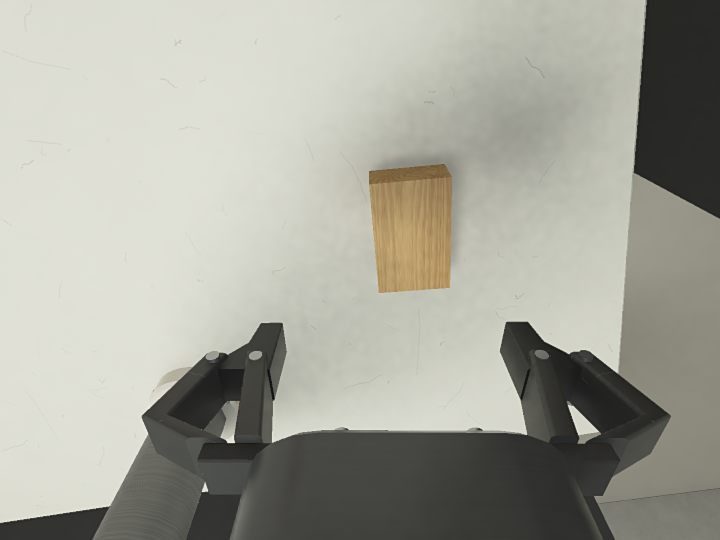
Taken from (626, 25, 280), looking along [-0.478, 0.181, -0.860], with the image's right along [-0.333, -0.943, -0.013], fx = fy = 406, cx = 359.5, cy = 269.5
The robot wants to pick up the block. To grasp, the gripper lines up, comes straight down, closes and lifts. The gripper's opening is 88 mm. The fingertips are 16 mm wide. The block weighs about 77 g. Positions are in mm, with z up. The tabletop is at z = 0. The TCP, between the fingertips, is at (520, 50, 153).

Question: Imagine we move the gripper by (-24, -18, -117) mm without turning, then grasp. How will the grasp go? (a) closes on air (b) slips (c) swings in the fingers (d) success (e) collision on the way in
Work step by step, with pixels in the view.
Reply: Open fingertips: (353, 244) and (484, 243)
Their height above the table: 36 mm
Way in: clear.
Between the pads: nothing. They close 7 mm short of it.
Answer: a

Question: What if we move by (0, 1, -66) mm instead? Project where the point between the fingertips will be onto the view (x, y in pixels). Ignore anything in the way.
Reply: (383, 258)

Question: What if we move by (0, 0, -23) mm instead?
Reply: (390, 304)
